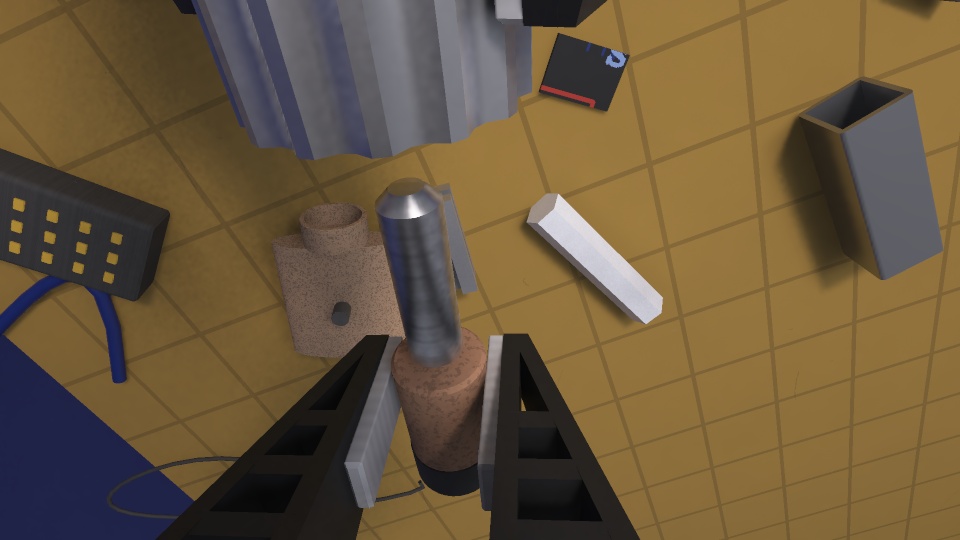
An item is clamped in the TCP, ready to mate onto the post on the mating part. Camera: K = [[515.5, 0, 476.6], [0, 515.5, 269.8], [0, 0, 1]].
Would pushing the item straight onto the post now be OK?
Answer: Yes. It's lined up and straight, so guide it straight on.
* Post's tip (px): [405, 186]
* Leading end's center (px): [388, 94]
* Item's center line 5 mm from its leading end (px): [378, 41]
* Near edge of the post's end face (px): [407, 195]
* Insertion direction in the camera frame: [0.08, 0.78, 0.62]
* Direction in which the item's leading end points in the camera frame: [0.08, 0.78, 0.62]
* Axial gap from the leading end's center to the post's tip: 10.4 mm
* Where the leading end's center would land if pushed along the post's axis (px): [405, 186]
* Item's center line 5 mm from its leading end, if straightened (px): [378, 41]
